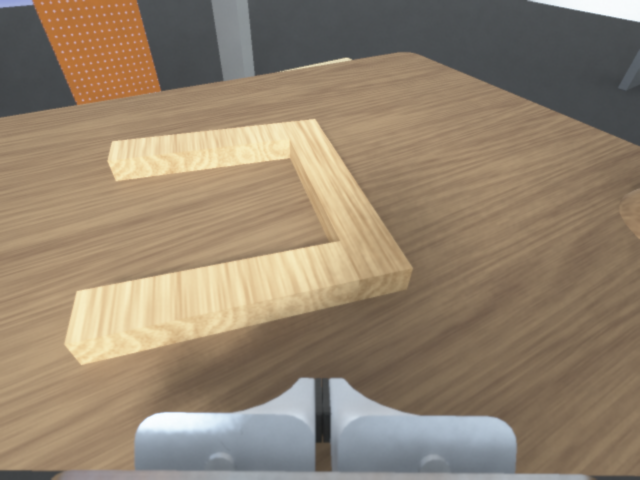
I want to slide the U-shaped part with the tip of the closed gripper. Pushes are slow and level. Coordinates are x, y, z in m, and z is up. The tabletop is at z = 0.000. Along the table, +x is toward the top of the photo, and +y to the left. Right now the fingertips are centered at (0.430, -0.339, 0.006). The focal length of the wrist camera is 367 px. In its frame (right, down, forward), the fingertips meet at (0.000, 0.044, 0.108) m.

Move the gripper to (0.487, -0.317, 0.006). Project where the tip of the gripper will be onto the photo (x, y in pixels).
(265, 253)

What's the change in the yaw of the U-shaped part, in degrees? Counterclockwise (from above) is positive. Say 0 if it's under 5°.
0
